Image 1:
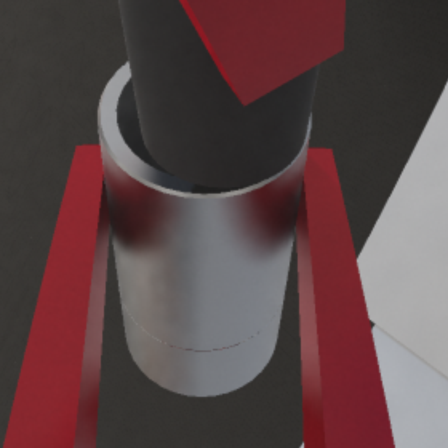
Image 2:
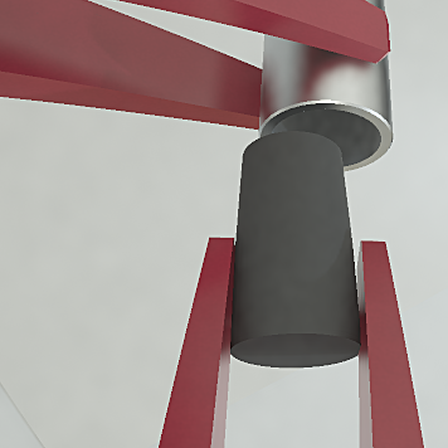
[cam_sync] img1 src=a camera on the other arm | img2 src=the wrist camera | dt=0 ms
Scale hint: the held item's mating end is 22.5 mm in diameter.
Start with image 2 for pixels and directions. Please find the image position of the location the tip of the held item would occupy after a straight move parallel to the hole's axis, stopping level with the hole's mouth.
(292,137)

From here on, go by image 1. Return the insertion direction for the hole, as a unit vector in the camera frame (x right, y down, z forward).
[0.00, 0.62, 0.78]

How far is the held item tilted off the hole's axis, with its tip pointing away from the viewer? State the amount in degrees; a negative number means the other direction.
-2.2

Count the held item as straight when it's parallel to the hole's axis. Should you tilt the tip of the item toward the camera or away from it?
away

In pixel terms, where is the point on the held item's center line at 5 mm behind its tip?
(224,94)

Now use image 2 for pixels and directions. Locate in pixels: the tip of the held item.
(292,158)

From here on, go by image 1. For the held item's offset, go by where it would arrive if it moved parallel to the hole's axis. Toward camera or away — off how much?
6.5 mm toward the camera.

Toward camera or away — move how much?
6.5 mm away from the camera.

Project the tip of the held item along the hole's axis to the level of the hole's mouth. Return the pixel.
(223,148)

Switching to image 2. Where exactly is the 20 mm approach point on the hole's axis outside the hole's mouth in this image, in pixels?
(325,227)

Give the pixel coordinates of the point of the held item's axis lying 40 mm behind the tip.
(296,349)

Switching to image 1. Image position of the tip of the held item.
(224,123)

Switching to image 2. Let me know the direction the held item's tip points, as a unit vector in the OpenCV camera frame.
[-0.01, -0.92, 0.40]

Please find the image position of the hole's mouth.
(325,140)

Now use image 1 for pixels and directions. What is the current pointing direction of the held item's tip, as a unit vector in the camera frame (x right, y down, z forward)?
[0.02, 0.65, 0.76]

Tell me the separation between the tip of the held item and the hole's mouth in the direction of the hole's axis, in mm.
4.9 mm

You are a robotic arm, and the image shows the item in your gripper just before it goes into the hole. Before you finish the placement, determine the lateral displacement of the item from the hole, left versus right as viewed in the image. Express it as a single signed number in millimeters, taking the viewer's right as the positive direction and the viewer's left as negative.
+2.5 mm

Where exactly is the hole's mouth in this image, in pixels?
(204,109)

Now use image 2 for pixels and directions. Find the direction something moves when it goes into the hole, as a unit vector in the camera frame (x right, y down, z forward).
[0.03, -0.92, 0.40]

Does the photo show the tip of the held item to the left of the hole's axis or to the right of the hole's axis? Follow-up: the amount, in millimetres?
Left, 6.8 mm

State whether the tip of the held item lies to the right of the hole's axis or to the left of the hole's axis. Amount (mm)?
Left, 6.8 mm
